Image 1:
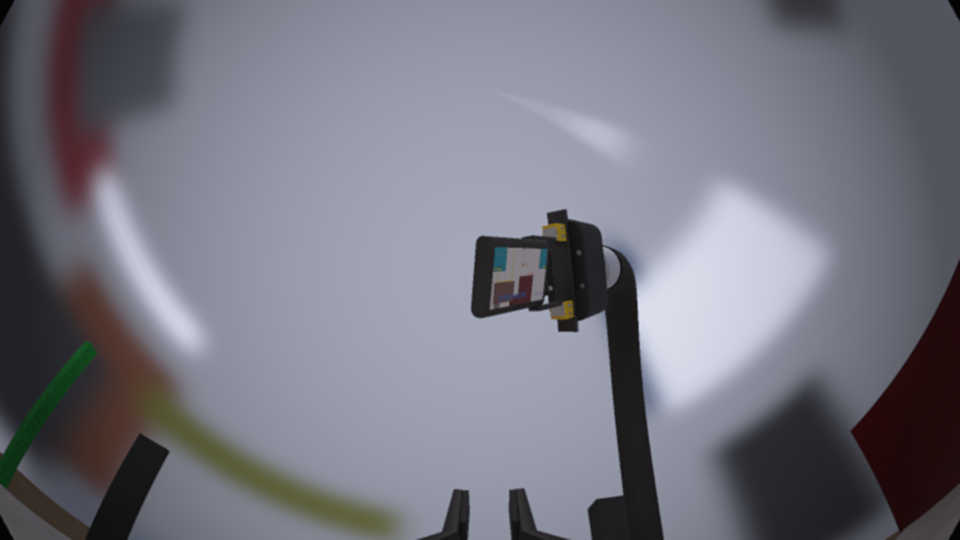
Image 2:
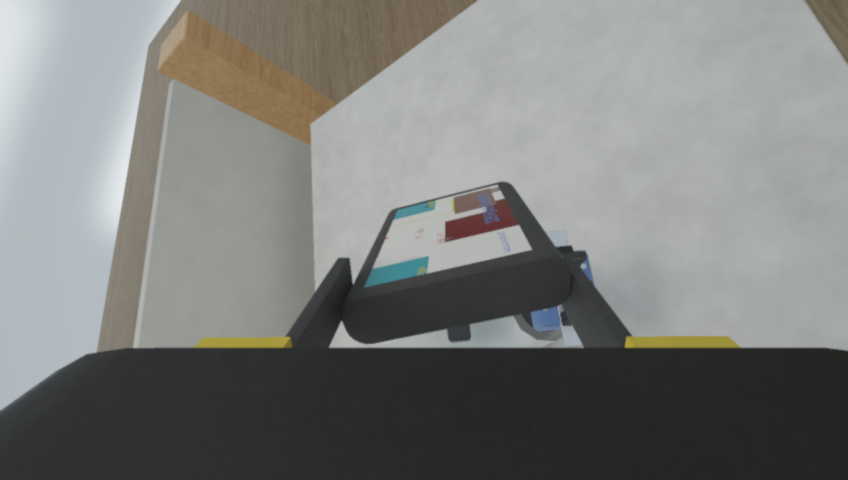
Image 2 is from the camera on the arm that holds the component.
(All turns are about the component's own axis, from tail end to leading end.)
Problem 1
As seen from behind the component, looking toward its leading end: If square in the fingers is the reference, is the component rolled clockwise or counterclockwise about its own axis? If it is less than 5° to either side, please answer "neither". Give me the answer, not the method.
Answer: counterclockwise
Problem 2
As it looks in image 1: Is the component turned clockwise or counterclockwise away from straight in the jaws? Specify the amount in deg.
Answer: 13° clockwise
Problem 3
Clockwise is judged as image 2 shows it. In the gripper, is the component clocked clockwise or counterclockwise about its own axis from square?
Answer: counterclockwise
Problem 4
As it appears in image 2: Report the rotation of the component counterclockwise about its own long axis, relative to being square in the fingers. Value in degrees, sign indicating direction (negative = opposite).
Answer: +13
